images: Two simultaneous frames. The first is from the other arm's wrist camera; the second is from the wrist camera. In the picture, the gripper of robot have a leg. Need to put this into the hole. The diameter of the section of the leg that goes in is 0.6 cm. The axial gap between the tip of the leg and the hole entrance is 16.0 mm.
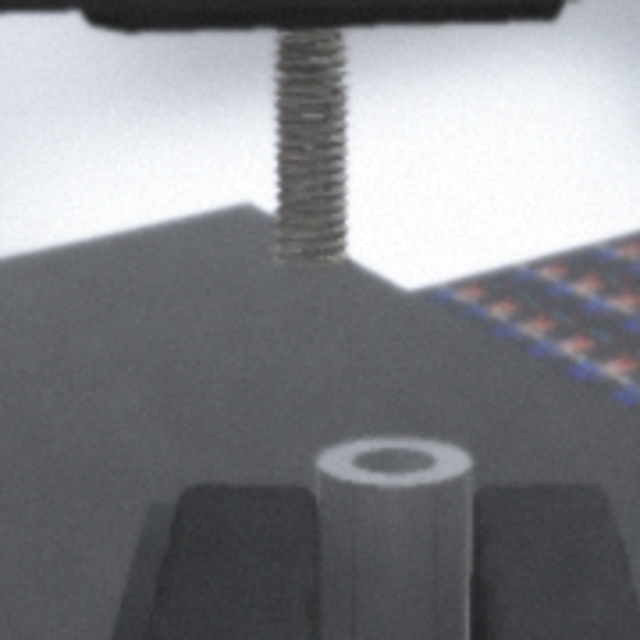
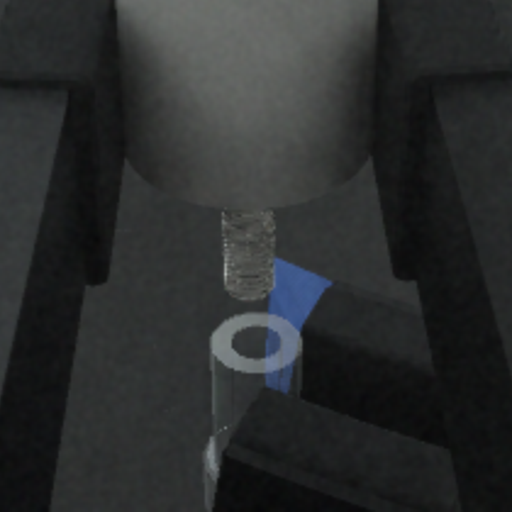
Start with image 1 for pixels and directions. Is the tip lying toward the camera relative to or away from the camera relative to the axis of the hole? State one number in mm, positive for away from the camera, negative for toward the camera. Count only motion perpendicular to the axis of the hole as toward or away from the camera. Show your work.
Image 1: tip at (312, 260), hole at (394, 460)
Image 2: tip at (249, 286), hole at (256, 342)
Let g be the gap along the axis, d the offset away from image 1's camera, and s the offset to the right in image 1
s ≈ -6.1 mm
In image 1 it looks 14.7 mm out along the axis: 0.95 g + 0.3 d + 0.01 s = 14.7
In image 2 it looks -0.9 mm across the axis (right is positive): -0.92 d + 0.4 s = -0.9
Solving: g = 16.1 mm, d = -1.7 mm
Answer: -1.7
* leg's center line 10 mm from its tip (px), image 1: (311, 126)
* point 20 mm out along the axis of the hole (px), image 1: (394, 204)
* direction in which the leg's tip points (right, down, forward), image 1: [0.00, 1.00, 0.09]
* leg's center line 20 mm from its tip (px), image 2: (248, 156)
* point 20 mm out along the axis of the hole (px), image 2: (256, 229)
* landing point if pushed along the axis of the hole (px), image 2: (249, 375)
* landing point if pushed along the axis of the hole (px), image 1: (314, 467)
